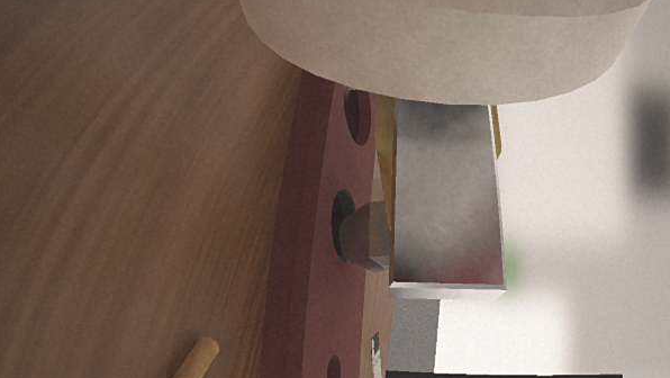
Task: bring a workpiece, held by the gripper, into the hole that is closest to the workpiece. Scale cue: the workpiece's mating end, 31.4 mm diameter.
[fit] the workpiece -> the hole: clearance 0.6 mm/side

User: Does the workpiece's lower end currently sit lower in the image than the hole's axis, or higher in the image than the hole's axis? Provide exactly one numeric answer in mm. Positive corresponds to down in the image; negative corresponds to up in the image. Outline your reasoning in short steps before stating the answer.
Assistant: Tip at (348, 239), hole at (345, 224)
Gap along the axis ≈ 3.1 mm
Pushed straight in, it lands at (342, 240)
Its miss has a component of 15.1 px down in the image
Scale that way ≈ 2.17 px/mm
Offset = 15.1 / 2.17 = 7.0 mm
Answer: 7.0
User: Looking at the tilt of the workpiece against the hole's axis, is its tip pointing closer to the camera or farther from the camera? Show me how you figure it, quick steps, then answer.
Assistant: If it were straight, the workpiece would be seen about 70° from end-on
It's seen about 67° from end-on
Its tail end leans 70 - 67 = 3° closer to the camera, so its tip points farther from the camera
Answer: farther
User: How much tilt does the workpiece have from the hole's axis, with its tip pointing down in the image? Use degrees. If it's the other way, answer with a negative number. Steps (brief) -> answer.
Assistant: Tip at (348, 239)
10 mm back along its center line: (369, 237)
If it were straight, that would be at (369, 239)
The difference has a component of 1.8 px up in the image
At about 2.24 px/mm, that's 1.8 / 2.24 = 0.8 mm
Its tail end leans asin(0.8 / 10) = 5° that way, so its tip points down in the image
Answer: 5
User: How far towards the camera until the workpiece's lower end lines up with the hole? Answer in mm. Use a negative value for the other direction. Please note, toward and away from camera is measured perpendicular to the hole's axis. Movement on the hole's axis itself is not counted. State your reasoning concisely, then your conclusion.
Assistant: Tip at (348, 239), hole at (345, 224)
Gap along the axis ≈ 3.1 mm
Pushed straight in, it lands at (342, 240)
Its miss has a component of 3.7 px closer to the camera
Scale that way ≈ 0.77 px/mm
Offset = 3.7 / 0.77 = 4.8 mm
Answer: -4.8
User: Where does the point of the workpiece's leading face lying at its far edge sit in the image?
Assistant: (356, 239)
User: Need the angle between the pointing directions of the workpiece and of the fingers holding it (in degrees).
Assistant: 71°
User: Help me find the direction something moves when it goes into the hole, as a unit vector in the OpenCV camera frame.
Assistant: [-0.98, 0.00, 0.22]
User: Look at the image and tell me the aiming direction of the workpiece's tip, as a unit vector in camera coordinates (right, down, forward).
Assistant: [-0.96, 0.07, 0.28]
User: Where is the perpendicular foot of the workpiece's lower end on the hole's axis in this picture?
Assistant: (351, 224)
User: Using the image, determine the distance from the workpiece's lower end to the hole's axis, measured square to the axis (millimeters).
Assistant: 8.4 mm
